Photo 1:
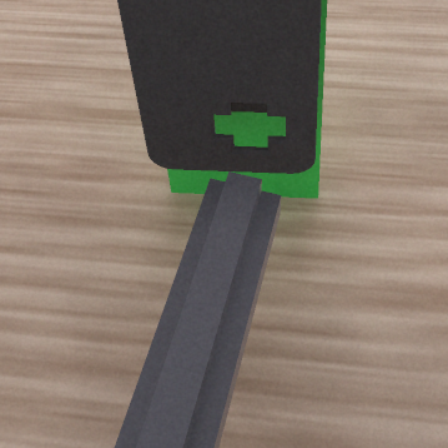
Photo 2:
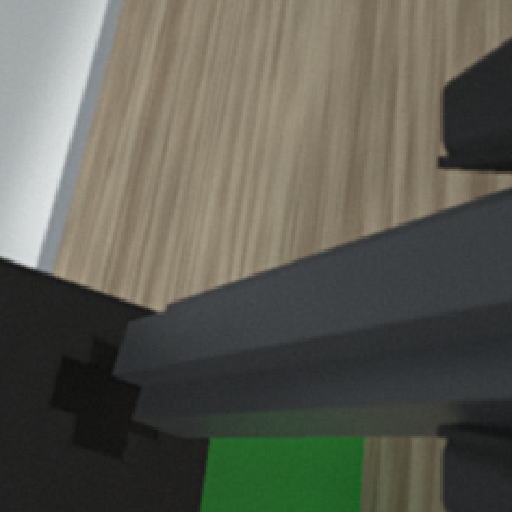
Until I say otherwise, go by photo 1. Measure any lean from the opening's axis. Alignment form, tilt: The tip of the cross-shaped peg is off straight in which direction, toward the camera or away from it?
The tip is off straight by 3° toward the camera.
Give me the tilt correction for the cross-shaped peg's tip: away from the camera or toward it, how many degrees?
Away from the camera, 3°
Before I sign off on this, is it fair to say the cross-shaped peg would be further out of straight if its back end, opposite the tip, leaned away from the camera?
Yes
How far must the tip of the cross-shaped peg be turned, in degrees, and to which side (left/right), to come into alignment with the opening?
11 degrees, left
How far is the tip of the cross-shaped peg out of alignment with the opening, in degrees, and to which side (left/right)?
11 degrees, right
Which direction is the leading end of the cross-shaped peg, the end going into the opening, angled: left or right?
right
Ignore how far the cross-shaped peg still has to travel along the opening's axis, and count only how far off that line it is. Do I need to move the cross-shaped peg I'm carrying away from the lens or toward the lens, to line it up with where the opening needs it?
I need to move it toward the lens.
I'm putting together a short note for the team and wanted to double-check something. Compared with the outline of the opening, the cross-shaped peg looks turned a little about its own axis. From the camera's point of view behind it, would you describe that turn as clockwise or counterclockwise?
Clockwise
